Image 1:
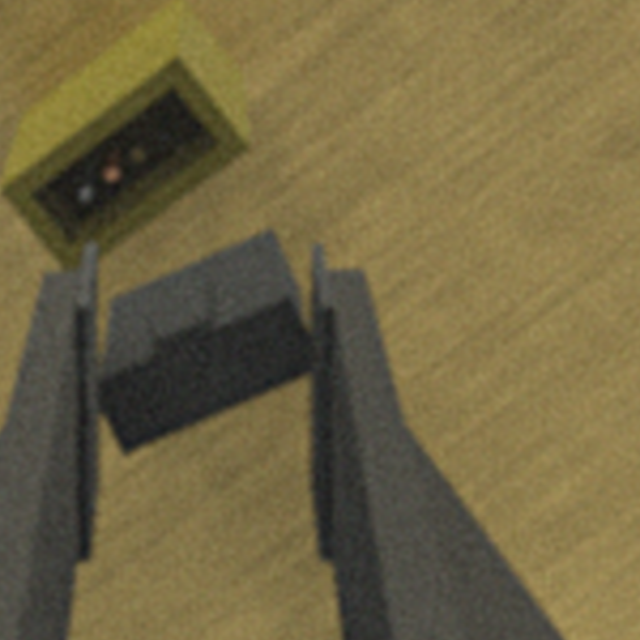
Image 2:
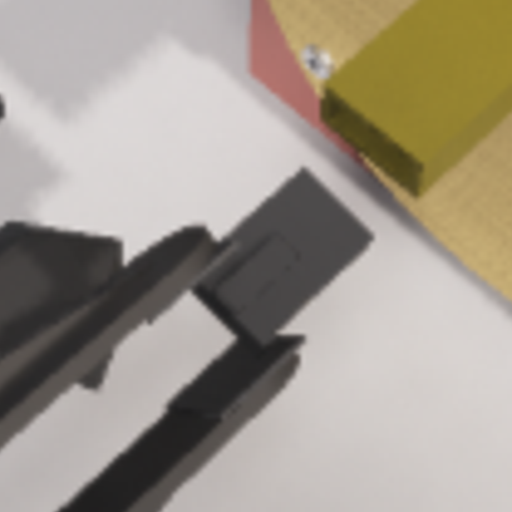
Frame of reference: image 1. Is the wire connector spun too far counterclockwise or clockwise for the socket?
Clockwise
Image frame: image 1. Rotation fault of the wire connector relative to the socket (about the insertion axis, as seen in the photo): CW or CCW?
CW
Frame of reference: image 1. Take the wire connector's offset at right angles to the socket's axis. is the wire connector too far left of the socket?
no
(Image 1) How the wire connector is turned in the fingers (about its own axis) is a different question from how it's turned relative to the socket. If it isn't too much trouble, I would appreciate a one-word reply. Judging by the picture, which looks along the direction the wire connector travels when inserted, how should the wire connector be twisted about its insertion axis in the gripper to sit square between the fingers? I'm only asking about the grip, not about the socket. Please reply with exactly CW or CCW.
CW
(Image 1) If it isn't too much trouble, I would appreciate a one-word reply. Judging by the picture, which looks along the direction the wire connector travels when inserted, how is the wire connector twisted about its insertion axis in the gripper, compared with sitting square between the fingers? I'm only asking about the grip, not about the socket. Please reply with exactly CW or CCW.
CCW
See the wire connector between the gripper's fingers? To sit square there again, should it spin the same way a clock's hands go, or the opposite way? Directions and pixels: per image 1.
It should spin the same way as a clock's hands, by 24°.
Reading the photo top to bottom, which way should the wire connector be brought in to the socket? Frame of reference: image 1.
Toward the top
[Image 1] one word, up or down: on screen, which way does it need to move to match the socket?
up
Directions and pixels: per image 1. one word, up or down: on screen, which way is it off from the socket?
down
